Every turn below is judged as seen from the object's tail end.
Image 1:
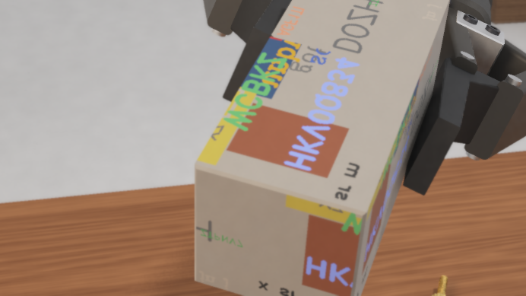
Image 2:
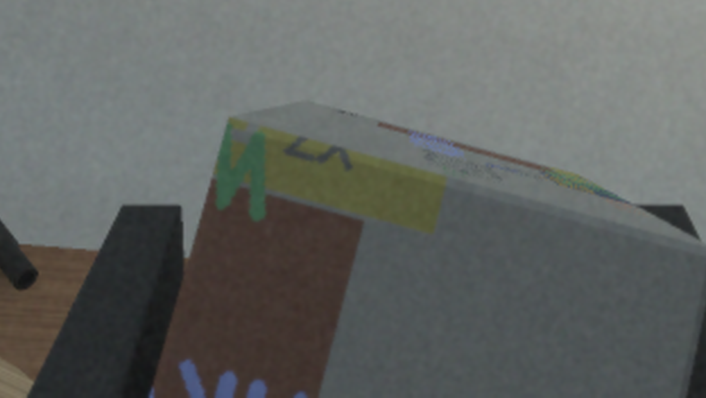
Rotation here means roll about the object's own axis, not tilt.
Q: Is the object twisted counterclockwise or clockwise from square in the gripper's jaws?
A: Clockwise
